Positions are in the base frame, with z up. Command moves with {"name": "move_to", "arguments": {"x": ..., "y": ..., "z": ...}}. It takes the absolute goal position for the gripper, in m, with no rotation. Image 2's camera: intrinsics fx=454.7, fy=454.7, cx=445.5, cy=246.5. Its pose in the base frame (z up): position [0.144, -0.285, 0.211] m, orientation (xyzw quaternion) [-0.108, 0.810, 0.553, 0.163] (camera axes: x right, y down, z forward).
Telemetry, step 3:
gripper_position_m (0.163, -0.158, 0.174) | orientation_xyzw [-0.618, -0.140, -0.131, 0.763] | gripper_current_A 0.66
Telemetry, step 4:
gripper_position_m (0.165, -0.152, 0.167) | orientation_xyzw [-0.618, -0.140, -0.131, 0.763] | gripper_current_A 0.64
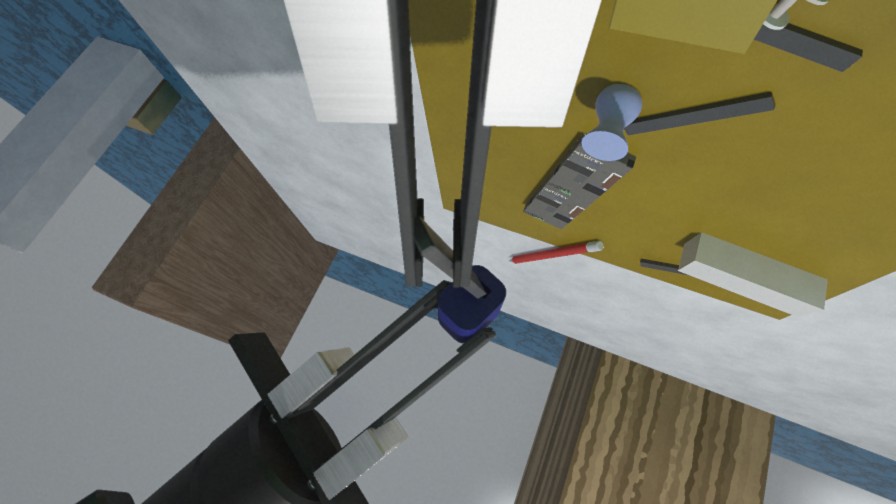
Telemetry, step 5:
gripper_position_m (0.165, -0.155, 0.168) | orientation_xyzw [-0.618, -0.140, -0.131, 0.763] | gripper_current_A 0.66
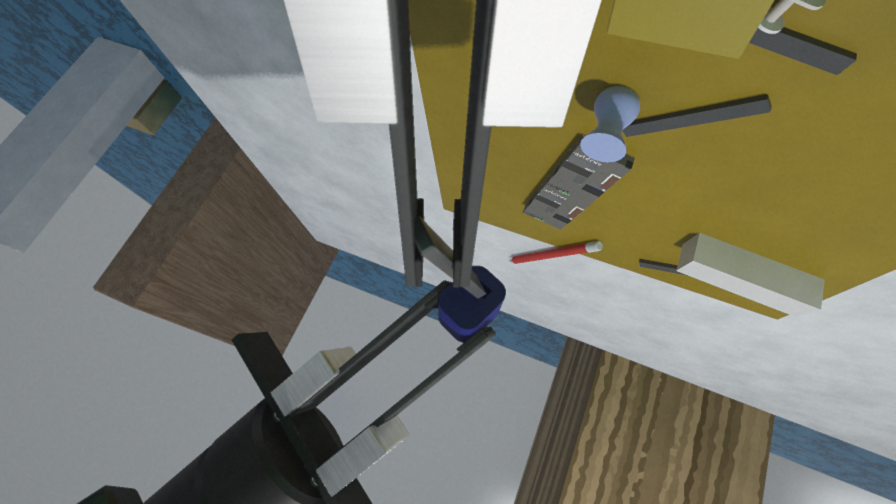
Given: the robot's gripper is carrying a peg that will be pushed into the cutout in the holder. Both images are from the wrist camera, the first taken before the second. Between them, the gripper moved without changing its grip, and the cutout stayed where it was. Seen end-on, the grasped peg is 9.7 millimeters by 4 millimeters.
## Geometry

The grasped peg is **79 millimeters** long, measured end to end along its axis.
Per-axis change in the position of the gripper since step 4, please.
(0.000, -0.003, 0.001)
